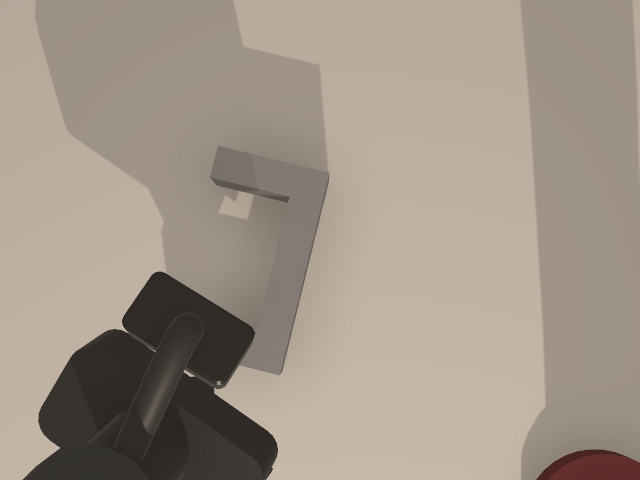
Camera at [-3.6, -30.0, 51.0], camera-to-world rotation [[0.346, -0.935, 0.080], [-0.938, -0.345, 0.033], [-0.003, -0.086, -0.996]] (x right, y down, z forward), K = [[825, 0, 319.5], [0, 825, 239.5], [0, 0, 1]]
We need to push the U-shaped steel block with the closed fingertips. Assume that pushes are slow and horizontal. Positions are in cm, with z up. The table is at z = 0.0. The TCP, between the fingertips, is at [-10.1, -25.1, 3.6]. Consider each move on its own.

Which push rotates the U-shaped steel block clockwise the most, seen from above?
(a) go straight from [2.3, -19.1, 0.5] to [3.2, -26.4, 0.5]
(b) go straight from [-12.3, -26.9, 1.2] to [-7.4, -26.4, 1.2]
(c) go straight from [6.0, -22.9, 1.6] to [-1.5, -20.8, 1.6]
(a)
